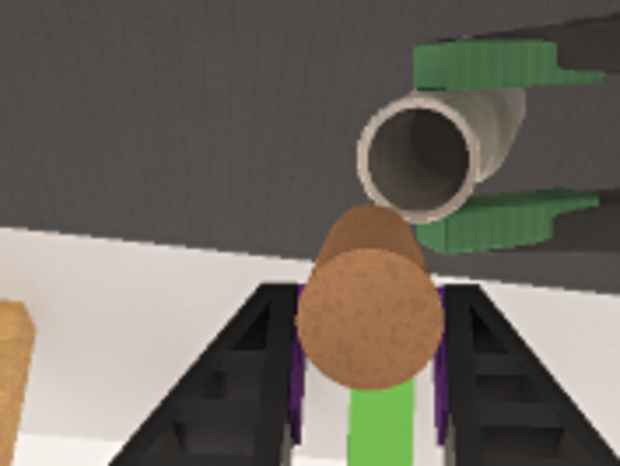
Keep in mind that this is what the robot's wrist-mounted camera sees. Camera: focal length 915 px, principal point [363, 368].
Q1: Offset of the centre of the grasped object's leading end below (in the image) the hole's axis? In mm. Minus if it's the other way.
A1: +13

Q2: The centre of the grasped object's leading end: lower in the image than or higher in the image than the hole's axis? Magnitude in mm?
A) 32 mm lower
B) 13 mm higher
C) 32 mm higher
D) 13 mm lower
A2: D

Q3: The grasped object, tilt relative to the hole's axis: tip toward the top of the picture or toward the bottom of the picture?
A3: Down

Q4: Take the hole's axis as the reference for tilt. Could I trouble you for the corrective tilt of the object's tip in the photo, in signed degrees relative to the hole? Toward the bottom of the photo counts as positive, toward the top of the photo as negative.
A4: -2°

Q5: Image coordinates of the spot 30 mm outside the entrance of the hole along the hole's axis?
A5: [383, 188]

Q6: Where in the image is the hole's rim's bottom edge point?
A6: [416, 212]

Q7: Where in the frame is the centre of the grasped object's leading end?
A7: [370, 248]

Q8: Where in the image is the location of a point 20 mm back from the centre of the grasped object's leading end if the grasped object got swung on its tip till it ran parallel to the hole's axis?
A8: [342, 278]

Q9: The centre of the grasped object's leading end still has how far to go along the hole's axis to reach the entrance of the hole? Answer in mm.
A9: Can't tell exactly when looking along the axis: roughly 0 to 16 mm. A side view would help.

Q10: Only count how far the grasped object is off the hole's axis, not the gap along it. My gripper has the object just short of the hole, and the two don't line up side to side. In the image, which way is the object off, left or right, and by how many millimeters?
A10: Left, 6 mm

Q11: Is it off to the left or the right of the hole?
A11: left

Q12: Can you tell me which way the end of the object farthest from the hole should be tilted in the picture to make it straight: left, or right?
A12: Left

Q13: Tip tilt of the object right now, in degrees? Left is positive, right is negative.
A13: +11°

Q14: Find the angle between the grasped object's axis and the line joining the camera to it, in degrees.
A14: 10 deg

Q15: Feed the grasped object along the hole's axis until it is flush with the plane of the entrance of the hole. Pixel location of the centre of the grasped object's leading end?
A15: [376, 242]

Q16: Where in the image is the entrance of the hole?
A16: [417, 160]
